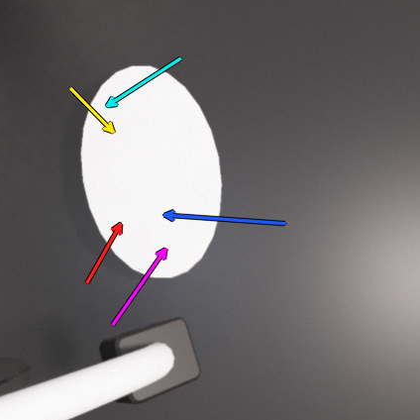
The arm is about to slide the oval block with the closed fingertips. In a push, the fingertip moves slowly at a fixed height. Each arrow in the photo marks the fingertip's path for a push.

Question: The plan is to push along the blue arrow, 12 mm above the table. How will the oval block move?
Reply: It slides, and turns clockwise by about 20° (seen from above).
